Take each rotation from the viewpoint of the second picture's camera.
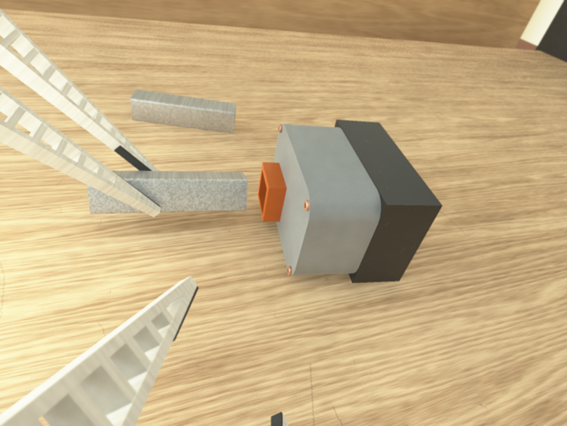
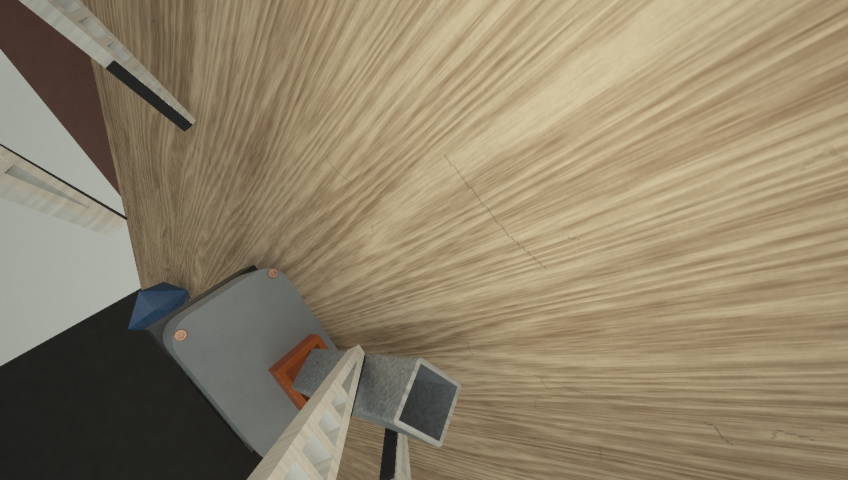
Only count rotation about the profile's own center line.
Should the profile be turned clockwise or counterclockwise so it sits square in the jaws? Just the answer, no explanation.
Clockwise

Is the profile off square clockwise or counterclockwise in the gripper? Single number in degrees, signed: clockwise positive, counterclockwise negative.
-22
